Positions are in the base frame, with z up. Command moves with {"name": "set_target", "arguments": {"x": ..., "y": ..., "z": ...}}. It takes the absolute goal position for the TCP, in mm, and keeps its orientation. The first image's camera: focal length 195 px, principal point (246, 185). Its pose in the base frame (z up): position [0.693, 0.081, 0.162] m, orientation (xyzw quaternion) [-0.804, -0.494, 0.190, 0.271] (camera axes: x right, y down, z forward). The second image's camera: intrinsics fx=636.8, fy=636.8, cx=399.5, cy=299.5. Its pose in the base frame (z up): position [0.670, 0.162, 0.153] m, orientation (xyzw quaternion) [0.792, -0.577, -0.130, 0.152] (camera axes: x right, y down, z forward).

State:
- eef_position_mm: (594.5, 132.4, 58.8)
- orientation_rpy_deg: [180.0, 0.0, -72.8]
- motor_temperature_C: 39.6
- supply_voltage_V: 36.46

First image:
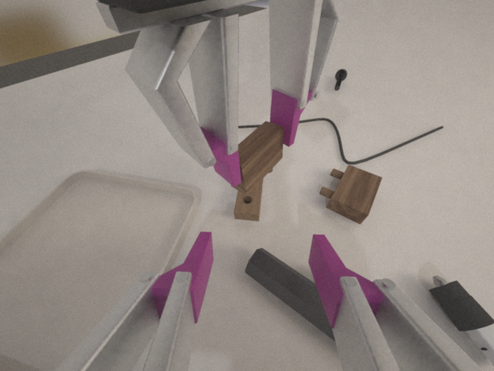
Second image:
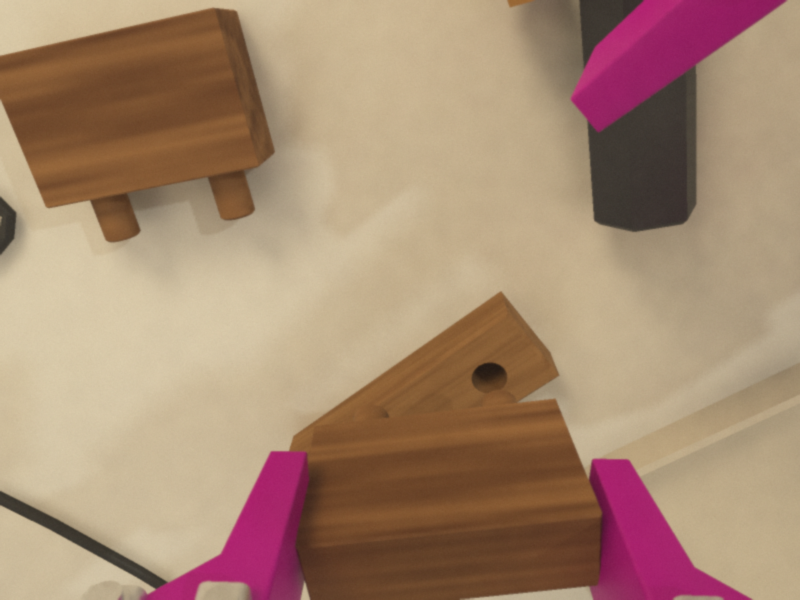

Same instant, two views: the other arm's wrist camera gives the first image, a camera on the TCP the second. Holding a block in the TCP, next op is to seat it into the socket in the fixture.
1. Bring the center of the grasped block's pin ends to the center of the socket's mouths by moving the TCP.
{"name": "set_target", "arguments": {"x": 586.1, "y": 126.7, "z": 42.5}}
